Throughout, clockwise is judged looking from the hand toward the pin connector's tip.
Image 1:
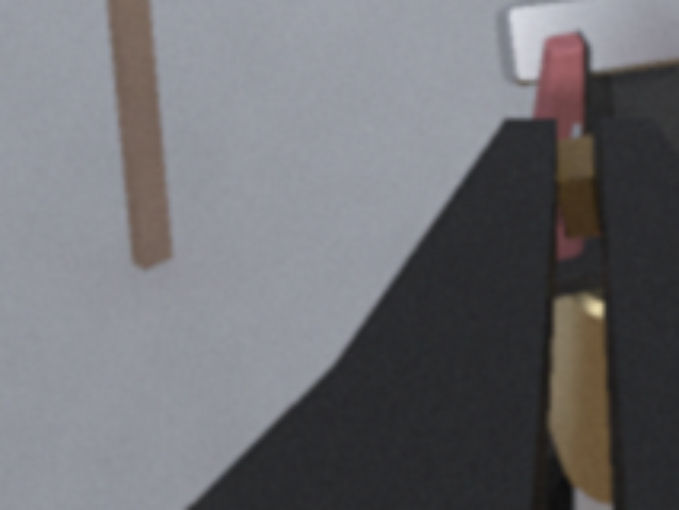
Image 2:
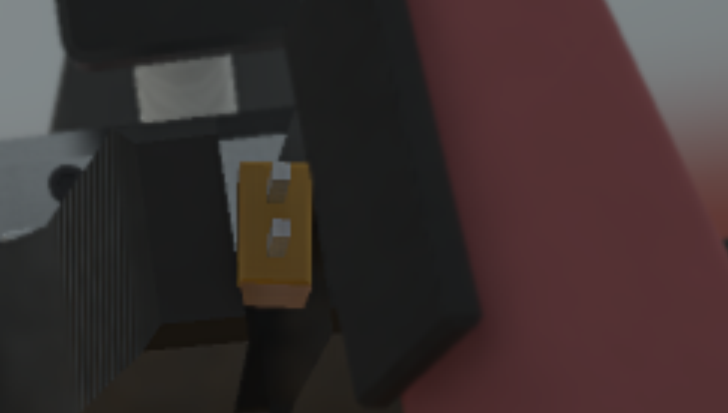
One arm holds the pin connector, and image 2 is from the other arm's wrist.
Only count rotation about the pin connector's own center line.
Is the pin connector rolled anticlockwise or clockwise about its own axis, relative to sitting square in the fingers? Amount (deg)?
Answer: 8.6° anticlockwise
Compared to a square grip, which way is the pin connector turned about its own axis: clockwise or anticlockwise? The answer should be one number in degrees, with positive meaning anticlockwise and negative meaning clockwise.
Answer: 8.6
